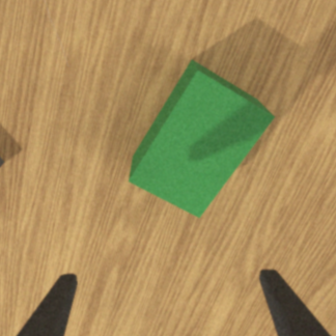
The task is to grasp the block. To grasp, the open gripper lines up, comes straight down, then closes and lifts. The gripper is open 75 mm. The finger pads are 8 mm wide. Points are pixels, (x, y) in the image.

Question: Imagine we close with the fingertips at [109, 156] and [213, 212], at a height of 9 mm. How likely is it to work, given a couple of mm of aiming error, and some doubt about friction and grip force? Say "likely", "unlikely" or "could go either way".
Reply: could go either way
